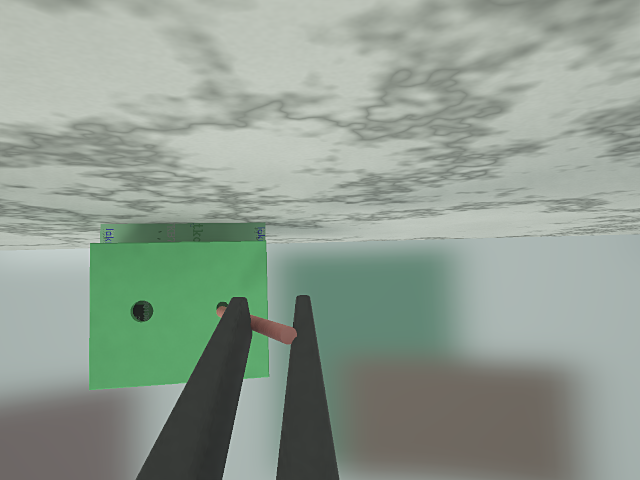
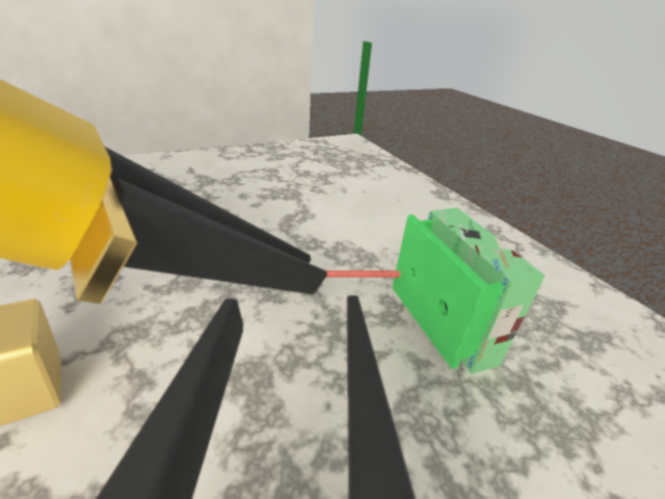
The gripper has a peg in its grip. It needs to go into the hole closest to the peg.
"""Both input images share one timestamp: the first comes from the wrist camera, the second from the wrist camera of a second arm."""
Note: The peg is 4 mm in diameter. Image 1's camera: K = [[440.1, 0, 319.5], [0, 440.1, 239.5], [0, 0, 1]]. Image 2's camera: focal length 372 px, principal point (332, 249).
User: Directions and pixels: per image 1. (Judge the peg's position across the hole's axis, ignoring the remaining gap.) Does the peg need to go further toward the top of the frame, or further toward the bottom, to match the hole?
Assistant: Further toward the top
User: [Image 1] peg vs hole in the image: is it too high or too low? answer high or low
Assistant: low
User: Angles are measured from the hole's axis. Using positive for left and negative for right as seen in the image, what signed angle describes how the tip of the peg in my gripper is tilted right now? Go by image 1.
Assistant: 15°
